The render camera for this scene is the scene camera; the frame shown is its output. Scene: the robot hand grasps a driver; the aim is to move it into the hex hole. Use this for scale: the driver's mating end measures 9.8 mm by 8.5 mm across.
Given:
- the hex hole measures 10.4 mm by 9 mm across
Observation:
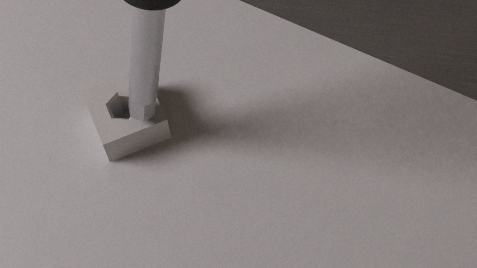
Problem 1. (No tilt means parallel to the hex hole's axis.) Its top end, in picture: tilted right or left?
right
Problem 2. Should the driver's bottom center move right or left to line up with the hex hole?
Left
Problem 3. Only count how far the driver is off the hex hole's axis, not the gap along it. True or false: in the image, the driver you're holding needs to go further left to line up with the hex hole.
True
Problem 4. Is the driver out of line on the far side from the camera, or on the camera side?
On the camera side, 5.8 mm.
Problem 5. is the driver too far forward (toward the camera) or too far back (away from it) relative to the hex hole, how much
too far forward, 5.8 mm
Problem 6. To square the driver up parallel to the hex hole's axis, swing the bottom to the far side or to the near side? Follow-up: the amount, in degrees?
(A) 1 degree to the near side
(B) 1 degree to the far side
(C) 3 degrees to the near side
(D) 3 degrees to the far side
D
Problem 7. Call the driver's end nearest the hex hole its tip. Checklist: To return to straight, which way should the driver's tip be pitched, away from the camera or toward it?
The tip should be pitched 3° away from the camera.
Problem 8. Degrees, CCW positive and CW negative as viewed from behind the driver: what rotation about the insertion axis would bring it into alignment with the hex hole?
13°
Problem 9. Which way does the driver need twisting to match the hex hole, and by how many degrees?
Counterclockwise, 13°
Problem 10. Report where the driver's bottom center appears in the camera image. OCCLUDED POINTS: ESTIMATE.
(141, 111)
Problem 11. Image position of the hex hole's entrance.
(123, 105)
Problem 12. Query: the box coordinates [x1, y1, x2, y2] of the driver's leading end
[130, 102, 152, 120]
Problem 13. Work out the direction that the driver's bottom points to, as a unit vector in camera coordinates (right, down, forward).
[-0.15, 0.56, 0.81]
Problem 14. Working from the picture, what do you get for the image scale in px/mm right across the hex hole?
2.9
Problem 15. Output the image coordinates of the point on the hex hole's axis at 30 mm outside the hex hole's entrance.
(107, 57)
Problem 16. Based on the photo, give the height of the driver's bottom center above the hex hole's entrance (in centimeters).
0.23 cm
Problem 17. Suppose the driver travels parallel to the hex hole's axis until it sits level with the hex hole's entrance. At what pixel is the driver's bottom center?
(142, 114)
